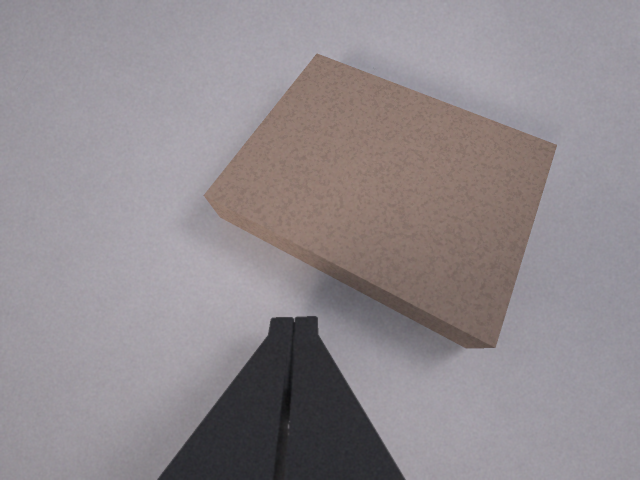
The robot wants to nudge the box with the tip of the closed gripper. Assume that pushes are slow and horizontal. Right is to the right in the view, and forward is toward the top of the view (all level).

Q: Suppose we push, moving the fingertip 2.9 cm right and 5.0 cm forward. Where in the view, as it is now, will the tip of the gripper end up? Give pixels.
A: [359, 220]

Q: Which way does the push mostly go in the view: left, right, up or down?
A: up

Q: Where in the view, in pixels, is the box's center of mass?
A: [382, 182]

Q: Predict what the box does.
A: It slides along with almost no turn.

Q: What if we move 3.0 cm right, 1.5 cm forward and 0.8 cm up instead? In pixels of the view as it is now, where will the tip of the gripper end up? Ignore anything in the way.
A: [371, 290]
